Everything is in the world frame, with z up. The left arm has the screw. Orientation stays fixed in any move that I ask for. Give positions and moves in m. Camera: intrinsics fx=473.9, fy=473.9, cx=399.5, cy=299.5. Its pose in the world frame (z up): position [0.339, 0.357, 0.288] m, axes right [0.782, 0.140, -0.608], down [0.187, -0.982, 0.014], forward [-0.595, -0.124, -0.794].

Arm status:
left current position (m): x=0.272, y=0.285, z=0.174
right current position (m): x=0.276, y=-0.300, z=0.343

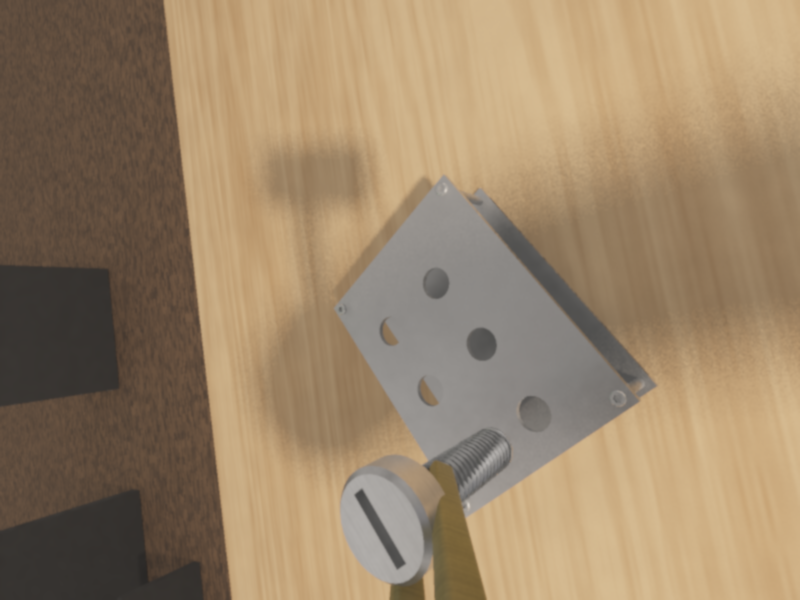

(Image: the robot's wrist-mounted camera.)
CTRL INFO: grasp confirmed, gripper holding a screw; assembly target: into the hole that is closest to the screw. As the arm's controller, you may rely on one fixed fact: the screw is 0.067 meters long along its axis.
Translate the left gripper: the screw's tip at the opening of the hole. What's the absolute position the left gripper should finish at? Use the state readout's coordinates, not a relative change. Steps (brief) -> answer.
Now at x=0.272, y=0.285, z=0.174
Move by x=-0.004, y=0.002, z=-0.047
x: 0.272 - 0.004 = 0.268
y: 0.285 + 0.002 = 0.287
z: 0.174 - 0.047 = 0.127
Final answer: x=0.268, y=0.287, z=0.127
